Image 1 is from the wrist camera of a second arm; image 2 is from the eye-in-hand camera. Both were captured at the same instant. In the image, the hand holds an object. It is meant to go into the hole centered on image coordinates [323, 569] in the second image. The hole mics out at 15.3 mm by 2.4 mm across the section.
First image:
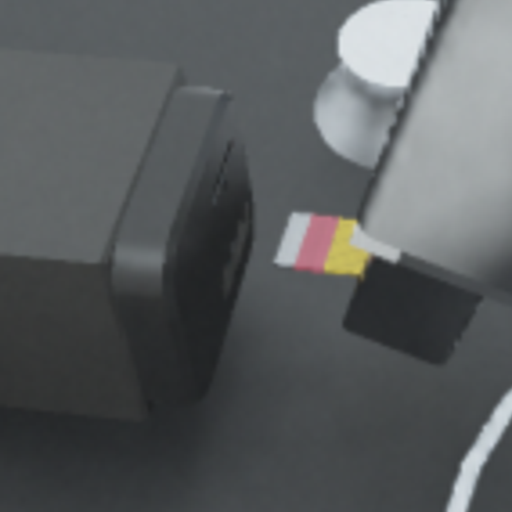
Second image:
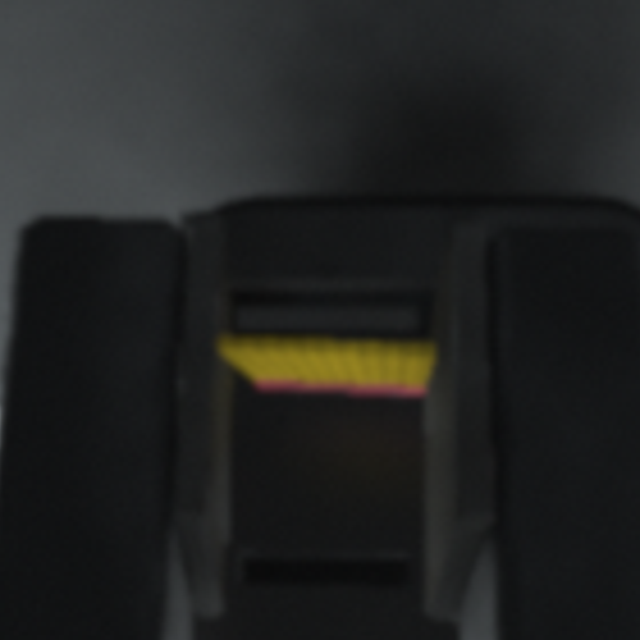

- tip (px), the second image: [343, 385]
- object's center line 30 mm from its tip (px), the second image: [328, 357]
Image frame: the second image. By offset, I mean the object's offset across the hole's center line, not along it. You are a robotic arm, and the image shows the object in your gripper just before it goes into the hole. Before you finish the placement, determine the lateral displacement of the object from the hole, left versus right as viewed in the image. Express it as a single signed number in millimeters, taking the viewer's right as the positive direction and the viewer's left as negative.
+2.6 mm
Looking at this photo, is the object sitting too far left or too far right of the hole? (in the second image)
It's sitting too far right.
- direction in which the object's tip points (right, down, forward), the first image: [-0.98, -0.09, 0.16]
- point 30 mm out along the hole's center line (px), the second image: [289, 576]
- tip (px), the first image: [283, 239]
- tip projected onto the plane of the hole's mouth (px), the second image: [352, 397]
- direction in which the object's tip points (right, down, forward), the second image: [0.02, 0.08, 1.00]
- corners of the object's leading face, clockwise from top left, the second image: [264, 376], [423, 383], [422, 395], [263, 388]
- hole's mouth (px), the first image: [222, 171]
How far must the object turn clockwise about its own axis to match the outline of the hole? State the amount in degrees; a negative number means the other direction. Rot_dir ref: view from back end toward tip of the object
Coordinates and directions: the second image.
-2
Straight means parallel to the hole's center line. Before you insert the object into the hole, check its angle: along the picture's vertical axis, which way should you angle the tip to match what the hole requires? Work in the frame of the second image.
Down
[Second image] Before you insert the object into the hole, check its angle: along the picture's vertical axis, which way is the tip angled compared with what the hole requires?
Up
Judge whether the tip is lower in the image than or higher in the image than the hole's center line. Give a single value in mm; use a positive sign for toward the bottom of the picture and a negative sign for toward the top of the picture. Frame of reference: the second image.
-16.1
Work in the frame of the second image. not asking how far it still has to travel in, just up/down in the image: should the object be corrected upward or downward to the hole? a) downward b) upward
a
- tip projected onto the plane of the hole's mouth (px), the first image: [229, 234]
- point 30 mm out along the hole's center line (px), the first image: [373, 184]
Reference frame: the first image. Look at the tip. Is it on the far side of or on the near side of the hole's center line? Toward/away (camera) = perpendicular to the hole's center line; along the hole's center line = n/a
far side
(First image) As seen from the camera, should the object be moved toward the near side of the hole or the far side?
near
